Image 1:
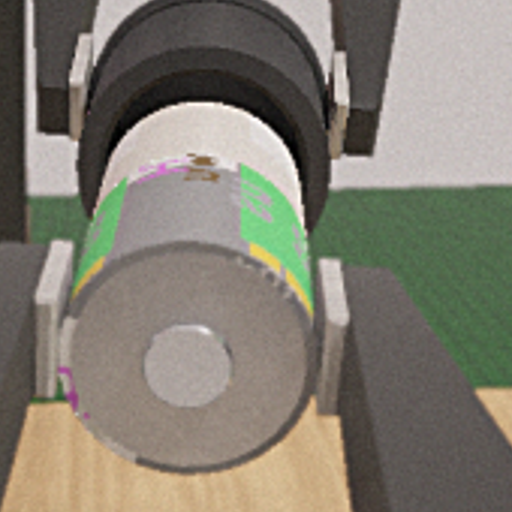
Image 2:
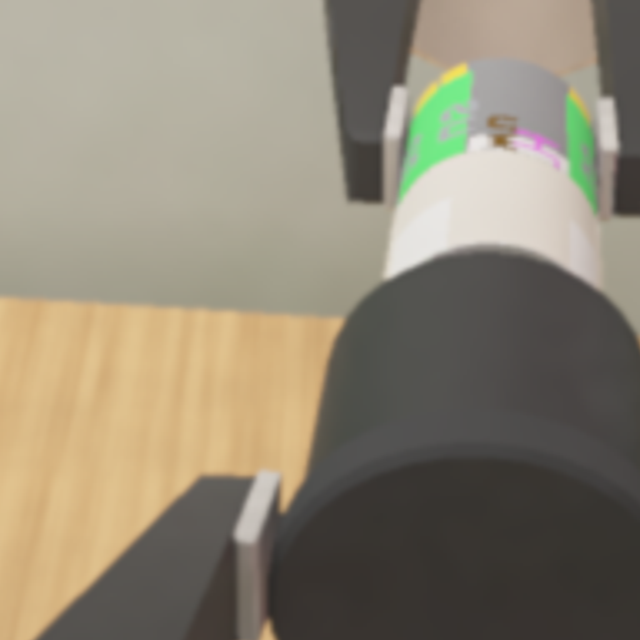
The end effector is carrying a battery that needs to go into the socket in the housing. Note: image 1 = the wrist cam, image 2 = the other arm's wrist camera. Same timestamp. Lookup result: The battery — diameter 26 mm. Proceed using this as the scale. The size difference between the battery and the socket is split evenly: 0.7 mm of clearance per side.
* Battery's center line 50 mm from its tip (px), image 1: (188, 362)
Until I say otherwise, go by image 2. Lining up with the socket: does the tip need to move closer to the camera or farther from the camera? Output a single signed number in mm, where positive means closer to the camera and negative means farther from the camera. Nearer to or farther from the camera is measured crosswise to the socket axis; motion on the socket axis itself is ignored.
0.0
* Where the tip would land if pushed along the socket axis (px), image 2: (488, 396)
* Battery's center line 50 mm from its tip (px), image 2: (501, 146)
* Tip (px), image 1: (201, 196)
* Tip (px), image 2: (490, 343)
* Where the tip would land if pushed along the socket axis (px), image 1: (203, 171)
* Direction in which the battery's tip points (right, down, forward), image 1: [0.02, -0.36, 0.93]
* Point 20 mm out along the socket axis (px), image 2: (492, 300)
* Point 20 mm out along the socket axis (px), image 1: (199, 222)
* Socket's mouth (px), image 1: (203, 171)
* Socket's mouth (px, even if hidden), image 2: (488, 396)
